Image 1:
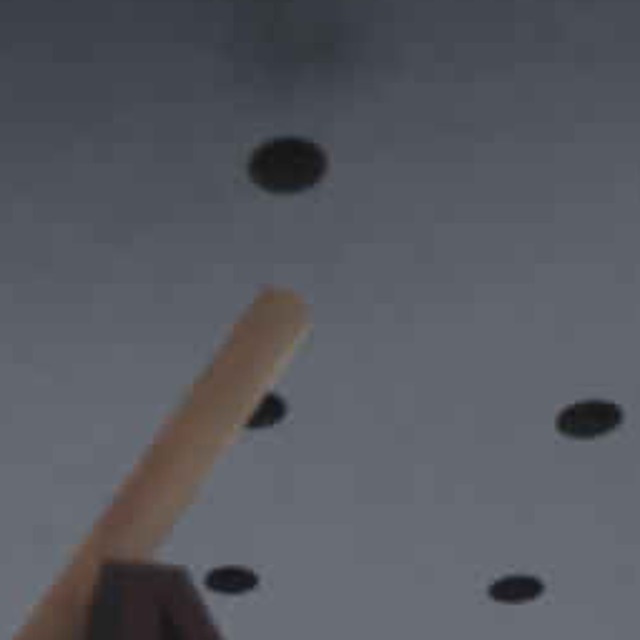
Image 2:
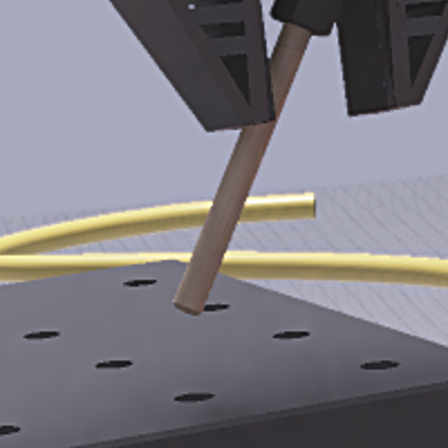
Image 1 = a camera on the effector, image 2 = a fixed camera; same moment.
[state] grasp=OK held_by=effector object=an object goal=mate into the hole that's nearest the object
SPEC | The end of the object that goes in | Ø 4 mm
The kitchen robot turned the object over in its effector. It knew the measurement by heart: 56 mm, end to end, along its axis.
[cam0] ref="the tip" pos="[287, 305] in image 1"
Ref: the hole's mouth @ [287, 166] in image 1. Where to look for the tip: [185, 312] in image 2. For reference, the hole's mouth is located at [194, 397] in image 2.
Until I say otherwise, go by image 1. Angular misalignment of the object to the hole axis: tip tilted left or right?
Right

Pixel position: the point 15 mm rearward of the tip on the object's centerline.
[170, 474]

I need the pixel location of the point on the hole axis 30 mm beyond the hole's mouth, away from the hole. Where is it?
[290, 556]

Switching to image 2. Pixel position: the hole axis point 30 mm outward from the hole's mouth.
[174, 167]

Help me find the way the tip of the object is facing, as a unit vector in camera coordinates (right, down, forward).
[-0.37, 0.92, -0.14]

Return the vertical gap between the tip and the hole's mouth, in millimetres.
11

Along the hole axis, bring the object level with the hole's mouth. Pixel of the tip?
[192, 396]

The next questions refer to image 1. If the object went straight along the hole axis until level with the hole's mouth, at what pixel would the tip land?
[287, 171]

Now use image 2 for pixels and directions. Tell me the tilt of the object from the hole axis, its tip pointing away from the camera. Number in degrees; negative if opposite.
-12.2

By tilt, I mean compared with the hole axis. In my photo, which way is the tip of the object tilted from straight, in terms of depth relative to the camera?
Toward the camera
